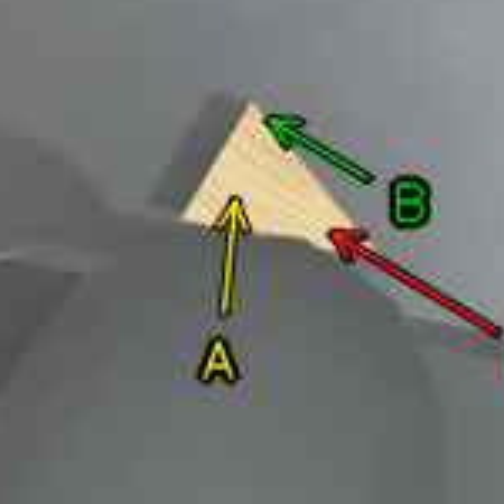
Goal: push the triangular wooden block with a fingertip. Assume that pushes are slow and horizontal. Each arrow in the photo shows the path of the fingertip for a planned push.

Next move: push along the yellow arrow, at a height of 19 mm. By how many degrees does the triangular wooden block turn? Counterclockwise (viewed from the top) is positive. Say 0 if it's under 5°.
-16
